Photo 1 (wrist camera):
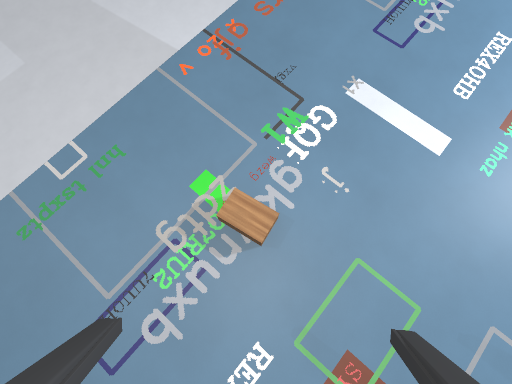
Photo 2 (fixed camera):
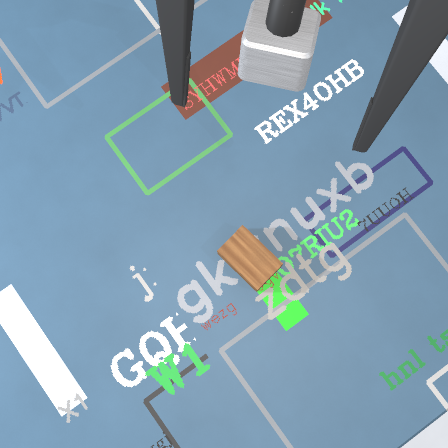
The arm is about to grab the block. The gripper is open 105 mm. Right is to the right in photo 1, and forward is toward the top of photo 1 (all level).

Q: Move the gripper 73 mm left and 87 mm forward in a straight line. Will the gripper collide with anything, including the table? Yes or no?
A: No
